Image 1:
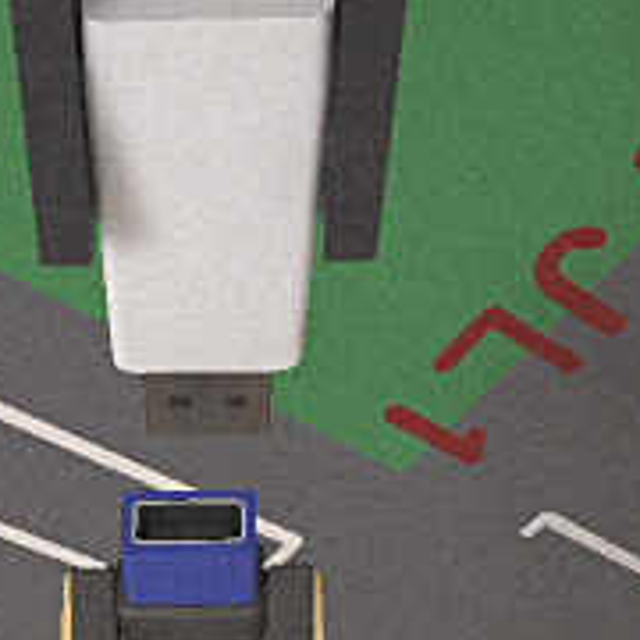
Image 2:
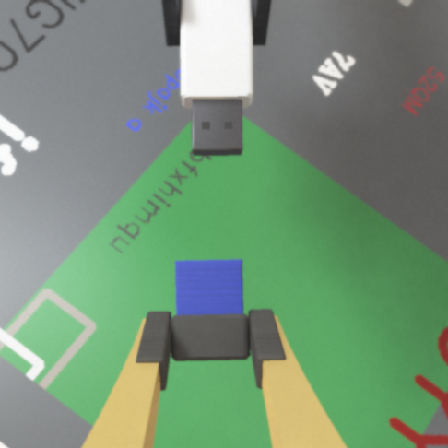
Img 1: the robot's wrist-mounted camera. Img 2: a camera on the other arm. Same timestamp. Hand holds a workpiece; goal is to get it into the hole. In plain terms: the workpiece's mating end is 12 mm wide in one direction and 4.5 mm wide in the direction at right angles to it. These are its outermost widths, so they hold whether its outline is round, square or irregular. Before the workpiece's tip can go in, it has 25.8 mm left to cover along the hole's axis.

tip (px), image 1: x=207, y=416
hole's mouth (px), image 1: x=188, y=521
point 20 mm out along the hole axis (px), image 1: x=183, y=422
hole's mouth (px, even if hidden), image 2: x=208, y=262
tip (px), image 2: x=217, y=152
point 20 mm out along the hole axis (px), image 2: x=207, y=181
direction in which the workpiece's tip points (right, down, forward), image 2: [0.01, 1.00, 0.02]
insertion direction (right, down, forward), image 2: [0.02, 1.00, 0.00]
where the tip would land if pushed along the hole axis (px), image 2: x=219, y=260
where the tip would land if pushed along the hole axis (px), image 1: x=210, y=547
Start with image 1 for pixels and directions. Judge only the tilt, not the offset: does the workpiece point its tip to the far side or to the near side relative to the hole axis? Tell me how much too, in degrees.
1° to the far side
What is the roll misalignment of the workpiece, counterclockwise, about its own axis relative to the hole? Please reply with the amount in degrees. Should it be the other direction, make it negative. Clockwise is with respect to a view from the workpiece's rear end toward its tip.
0
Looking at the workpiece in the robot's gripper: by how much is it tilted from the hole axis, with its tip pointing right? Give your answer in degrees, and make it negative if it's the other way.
-1
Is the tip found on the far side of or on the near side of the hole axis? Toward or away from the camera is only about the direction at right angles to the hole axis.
near side
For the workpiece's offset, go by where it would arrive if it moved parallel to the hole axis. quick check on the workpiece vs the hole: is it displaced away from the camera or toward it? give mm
toward the camera, 3.6 mm
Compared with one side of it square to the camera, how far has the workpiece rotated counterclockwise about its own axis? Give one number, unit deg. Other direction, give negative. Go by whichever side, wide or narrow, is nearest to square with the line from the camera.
0
